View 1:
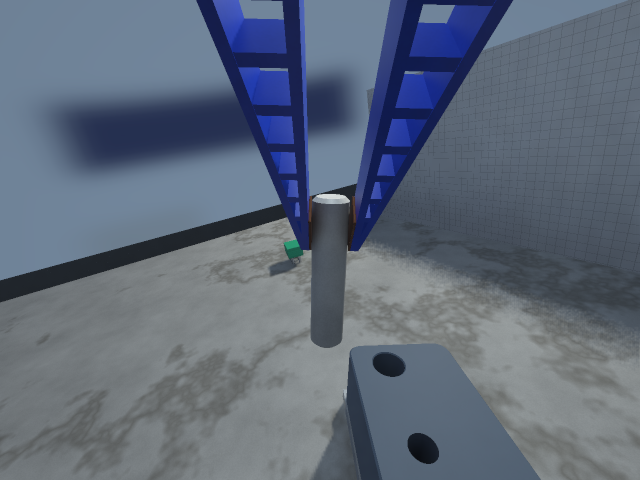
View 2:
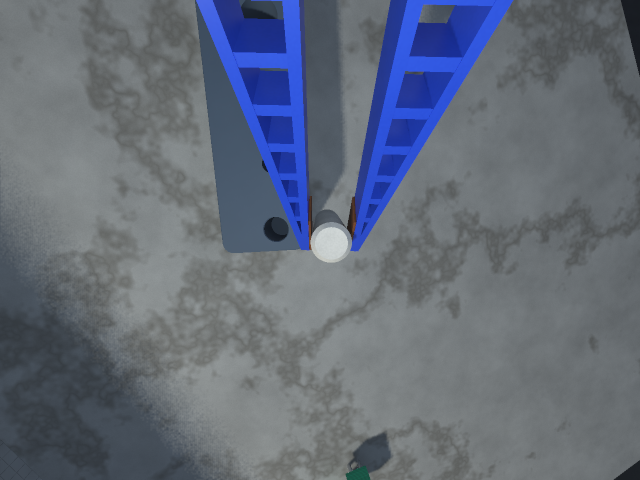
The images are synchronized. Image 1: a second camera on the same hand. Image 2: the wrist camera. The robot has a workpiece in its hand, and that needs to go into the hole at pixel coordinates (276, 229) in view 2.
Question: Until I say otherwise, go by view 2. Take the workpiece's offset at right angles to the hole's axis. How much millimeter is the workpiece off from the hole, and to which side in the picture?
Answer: 41.4 mm to the right
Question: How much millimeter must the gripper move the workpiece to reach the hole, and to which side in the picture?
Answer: 41.4 mm to the left
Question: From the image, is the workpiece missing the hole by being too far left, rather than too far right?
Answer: No
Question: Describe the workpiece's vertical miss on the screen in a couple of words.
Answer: Too far up
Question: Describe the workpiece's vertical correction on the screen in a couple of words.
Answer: Move it down
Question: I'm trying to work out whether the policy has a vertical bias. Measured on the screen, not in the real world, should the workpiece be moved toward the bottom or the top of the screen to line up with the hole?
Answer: Bottom
